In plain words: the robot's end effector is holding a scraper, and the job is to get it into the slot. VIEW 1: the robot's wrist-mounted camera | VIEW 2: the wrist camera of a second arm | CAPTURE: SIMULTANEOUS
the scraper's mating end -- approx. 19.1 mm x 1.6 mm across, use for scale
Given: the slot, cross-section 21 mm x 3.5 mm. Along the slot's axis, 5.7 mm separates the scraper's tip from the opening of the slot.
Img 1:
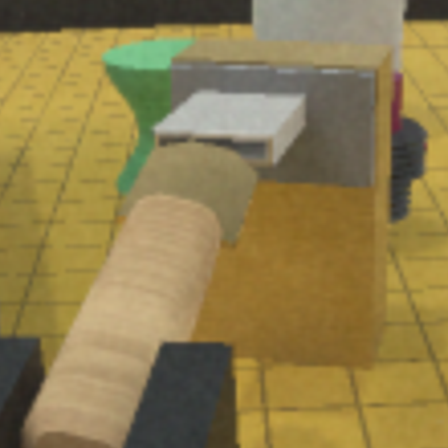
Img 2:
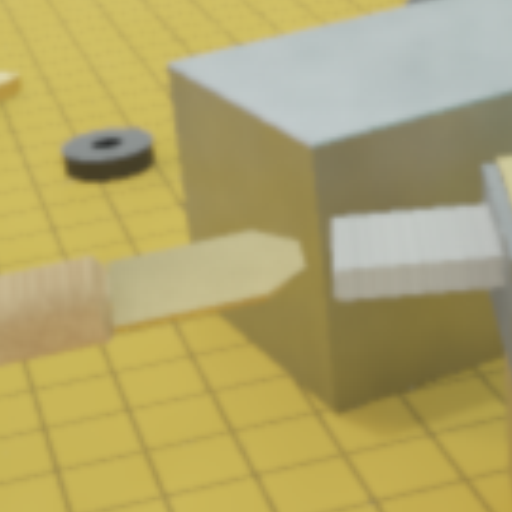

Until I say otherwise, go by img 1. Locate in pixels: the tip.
[212, 147]
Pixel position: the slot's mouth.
[212, 147]
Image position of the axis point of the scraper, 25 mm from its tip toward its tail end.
[187, 204]
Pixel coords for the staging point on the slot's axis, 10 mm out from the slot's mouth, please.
[197, 163]
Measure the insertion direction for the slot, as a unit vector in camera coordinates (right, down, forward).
[0.16, -0.42, 0.89]
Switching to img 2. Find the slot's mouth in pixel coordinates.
[333, 257]
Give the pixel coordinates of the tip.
[302, 255]
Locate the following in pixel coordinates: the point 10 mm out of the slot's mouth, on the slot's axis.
[279, 262]
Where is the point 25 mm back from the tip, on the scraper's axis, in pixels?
[167, 284]
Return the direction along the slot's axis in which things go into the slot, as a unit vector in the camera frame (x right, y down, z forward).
[0.99, -0.08, -0.07]
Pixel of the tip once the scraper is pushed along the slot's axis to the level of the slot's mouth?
[333, 252]
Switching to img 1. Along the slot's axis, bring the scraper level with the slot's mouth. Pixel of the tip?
[220, 138]
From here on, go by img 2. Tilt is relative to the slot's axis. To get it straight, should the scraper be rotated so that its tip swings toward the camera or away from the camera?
Toward the camera
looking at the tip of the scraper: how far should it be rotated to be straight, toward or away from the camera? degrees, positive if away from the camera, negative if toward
-4°
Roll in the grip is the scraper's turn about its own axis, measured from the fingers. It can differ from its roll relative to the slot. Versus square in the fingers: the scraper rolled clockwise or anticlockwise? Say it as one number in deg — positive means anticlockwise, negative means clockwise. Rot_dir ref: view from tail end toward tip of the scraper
-14
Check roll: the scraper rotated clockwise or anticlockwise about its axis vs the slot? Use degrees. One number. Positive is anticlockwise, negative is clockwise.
-14
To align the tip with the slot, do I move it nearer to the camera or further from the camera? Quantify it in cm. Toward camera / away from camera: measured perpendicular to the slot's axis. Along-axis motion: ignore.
0.2 cm further
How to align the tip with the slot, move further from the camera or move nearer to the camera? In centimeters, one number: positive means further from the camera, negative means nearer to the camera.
0.2
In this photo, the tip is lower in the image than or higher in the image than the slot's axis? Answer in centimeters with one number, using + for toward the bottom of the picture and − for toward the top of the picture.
-0.1
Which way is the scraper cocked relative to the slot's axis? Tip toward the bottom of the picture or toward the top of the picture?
Up
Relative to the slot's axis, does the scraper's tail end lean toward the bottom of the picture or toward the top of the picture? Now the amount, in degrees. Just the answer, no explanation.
7 deg down
